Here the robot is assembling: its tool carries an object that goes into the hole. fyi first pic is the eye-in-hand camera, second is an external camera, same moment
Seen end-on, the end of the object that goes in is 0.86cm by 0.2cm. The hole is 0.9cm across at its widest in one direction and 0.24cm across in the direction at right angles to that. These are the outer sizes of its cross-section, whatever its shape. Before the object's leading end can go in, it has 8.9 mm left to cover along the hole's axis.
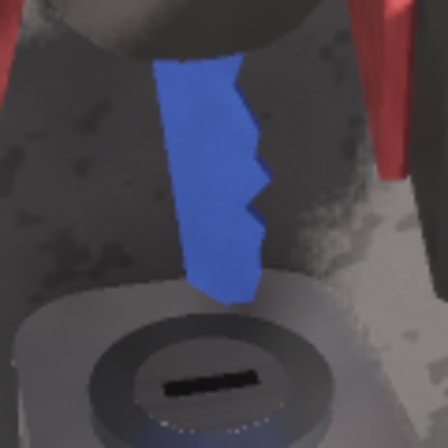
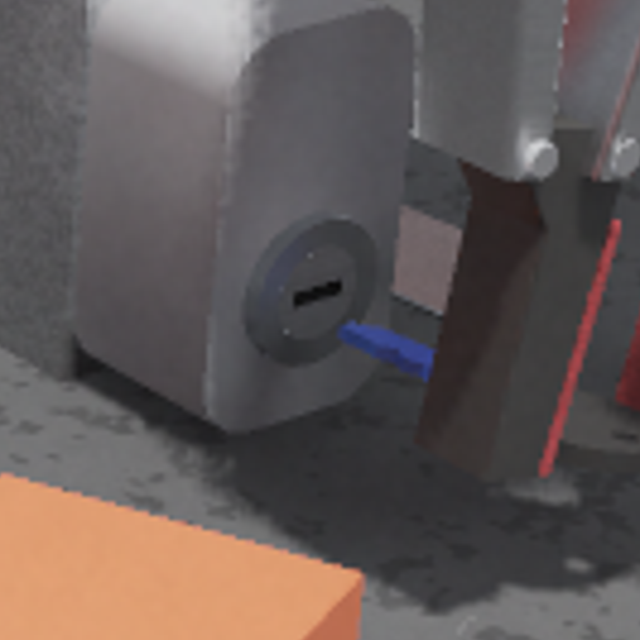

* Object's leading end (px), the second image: (345, 330)
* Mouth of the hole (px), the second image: (317, 293)
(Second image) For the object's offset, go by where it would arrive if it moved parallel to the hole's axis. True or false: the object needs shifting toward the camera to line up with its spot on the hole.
False
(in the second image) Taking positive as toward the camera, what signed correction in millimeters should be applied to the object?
-1.5 mm
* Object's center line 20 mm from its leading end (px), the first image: (212, 115)
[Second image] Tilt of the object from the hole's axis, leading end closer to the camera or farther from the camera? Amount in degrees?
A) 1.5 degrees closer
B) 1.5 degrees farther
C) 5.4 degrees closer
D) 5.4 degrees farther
C
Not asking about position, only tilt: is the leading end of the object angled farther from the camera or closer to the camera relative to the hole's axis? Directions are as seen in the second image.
Closer
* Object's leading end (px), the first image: (238, 296)
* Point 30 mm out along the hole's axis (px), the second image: (470, 371)
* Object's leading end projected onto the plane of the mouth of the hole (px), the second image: (301, 307)
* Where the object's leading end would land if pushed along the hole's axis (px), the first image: (237, 370)
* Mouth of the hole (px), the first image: (211, 384)
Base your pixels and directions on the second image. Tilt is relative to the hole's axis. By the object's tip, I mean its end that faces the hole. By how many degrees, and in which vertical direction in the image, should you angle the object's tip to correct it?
3.9° up
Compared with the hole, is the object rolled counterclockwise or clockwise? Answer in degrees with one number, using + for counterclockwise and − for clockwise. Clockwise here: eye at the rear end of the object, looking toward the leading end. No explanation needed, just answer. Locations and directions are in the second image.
-12.2
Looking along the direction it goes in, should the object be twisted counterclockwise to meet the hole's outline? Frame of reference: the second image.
Yes.
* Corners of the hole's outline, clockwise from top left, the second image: (294, 292), (342, 278), (340, 293), (293, 308)
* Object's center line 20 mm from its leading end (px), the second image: (459, 378)
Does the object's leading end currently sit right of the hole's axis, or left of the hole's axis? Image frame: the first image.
Right
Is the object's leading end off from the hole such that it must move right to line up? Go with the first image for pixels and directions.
No
